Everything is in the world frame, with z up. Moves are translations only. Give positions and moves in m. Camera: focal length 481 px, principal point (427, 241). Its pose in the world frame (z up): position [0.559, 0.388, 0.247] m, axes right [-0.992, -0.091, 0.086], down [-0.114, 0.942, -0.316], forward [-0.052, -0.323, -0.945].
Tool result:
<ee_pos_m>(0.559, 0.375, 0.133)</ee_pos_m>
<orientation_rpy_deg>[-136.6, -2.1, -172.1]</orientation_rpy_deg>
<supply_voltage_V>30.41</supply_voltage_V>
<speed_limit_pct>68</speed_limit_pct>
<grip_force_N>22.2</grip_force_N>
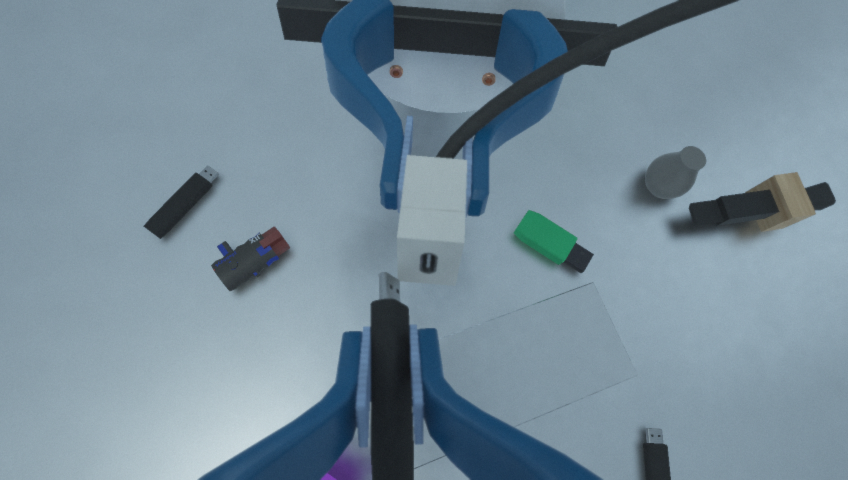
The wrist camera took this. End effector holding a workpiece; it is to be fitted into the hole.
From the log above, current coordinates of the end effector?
(0.559, 0.375, 0.133)
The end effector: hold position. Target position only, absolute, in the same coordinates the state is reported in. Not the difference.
(0.559, 0.375, 0.133)
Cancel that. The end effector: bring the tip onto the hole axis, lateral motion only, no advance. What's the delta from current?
(-0.009, -0.002, 0.007)
